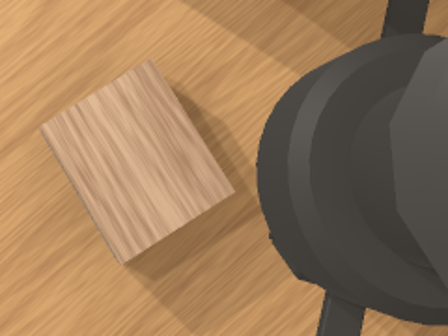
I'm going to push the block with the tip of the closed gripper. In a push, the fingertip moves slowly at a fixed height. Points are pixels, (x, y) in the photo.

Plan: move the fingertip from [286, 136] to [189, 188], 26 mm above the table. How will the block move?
It slides, and turns clockwise by about 25° (seen from above).

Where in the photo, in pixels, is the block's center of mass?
[133, 160]

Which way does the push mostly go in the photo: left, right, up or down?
left
